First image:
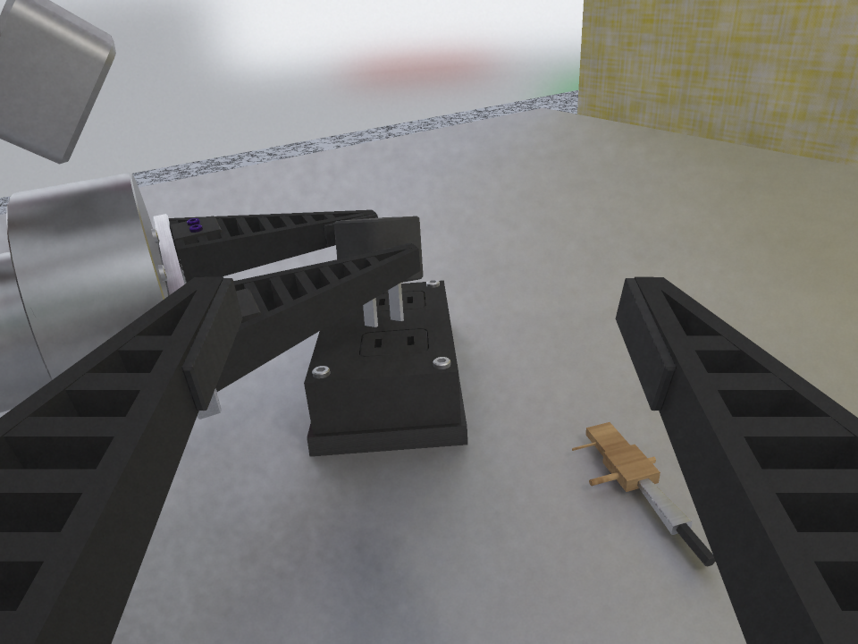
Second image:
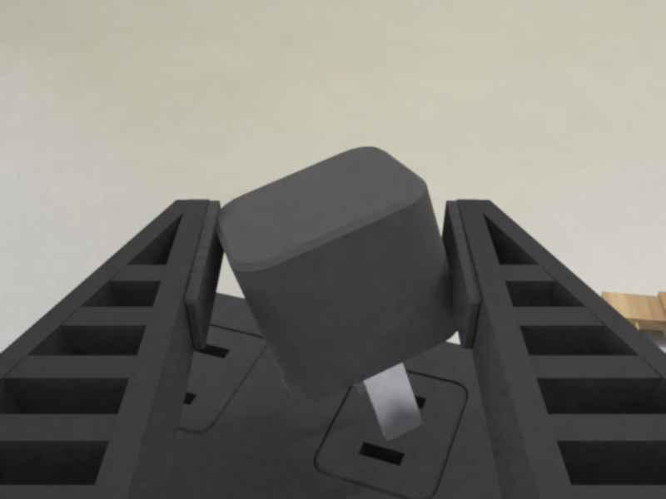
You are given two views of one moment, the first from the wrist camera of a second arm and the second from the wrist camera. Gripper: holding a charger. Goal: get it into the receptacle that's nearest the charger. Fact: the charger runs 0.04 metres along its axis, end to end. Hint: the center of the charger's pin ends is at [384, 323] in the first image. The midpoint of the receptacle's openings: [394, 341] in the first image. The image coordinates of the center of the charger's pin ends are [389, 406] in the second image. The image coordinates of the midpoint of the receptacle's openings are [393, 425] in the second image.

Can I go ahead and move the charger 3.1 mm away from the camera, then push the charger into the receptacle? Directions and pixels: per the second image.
No. Swing the charger's tail end 13° right and 6° toward the camera, pivoting on its tip. Turn it 42° clockwise, as seen from its tail end. Then make that move, and guide it straight in.
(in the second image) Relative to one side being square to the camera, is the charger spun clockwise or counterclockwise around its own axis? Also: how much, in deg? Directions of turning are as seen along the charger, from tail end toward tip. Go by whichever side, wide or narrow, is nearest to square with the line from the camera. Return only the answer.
8° counterclockwise
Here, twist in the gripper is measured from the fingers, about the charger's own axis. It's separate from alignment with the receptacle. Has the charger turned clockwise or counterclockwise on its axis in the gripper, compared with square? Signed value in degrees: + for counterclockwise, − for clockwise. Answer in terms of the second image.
18
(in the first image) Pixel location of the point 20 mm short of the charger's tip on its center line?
[380, 272]
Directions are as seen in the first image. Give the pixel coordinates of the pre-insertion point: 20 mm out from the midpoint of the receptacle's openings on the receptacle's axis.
[389, 294]
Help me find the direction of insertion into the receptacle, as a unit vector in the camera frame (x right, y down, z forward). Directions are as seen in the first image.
[0.07, 0.91, 0.42]
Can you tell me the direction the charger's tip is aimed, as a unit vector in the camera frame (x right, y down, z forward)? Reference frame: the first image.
[0.06, 0.98, 0.19]
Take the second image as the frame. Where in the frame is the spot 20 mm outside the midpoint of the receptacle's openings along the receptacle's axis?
[388, 342]
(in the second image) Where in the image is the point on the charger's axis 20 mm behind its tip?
[354, 312]
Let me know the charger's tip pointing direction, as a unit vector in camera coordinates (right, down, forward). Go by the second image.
[0.30, 0.83, 0.47]
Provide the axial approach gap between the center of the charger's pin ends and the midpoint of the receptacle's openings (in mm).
8.4
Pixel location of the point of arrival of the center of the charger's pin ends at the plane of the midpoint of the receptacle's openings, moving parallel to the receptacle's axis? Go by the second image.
[391, 439]
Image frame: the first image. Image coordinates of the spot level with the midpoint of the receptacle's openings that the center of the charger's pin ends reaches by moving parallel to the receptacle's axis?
[386, 343]
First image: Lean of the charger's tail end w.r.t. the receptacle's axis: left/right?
Right
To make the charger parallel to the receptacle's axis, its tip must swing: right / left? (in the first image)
Right
